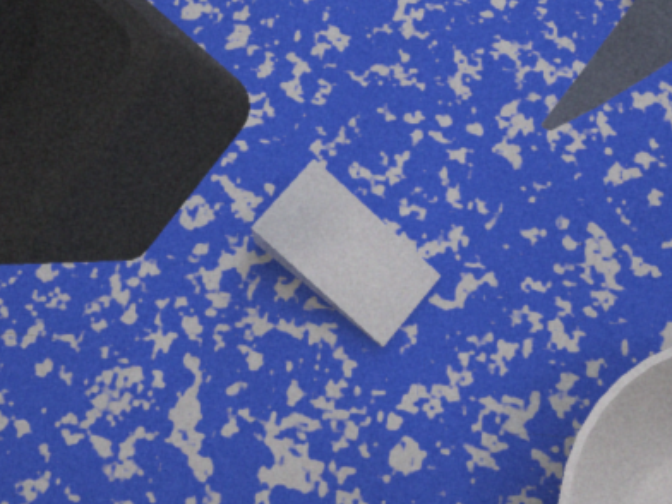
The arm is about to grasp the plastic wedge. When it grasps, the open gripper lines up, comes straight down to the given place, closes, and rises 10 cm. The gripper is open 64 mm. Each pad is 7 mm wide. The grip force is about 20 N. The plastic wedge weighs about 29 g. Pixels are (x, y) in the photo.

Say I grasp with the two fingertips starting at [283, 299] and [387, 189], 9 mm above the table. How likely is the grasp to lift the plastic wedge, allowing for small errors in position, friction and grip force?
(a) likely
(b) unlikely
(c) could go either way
a
